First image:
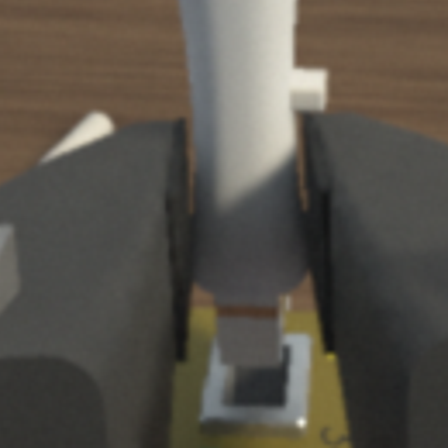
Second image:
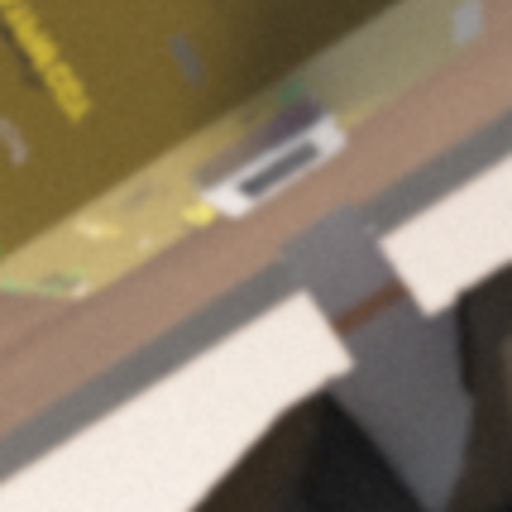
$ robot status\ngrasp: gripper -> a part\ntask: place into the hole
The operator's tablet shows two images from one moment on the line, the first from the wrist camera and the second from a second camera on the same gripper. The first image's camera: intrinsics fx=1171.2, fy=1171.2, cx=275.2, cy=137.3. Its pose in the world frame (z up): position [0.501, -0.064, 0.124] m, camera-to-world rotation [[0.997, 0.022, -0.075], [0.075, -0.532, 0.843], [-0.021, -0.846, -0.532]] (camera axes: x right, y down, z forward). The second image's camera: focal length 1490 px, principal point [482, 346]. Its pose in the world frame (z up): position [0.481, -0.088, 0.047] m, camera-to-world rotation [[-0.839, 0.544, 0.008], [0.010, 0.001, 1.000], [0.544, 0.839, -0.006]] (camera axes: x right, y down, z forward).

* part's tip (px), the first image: [254, 337]
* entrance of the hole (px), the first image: [257, 374]
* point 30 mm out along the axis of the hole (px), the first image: [249, 167]
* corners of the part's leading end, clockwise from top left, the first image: [229, 309], [285, 310], [279, 367], [220, 365]
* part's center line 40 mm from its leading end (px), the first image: [239, 35]
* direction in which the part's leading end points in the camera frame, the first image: [0.03, 0.85, 0.53]
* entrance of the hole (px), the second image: [279, 170]
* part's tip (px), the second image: [319, 228]
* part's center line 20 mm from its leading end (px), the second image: [447, 423]
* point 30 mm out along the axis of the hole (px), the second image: [469, 463]
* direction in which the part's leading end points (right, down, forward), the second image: [-0.55, -0.84, 0.01]
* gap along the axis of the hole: 0.6 cm
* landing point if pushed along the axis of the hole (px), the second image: [281, 169]
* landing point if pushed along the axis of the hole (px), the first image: [255, 375]
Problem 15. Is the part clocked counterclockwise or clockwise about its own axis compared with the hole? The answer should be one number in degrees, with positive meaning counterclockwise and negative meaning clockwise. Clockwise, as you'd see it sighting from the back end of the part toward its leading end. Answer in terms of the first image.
0.0
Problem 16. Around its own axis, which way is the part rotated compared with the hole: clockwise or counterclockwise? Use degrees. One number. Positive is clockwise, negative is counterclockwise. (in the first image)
0.0
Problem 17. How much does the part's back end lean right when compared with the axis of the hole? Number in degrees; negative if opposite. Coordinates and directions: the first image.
-0.2
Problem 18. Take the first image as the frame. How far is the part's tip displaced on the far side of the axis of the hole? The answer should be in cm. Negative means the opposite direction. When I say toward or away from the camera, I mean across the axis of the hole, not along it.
0.0
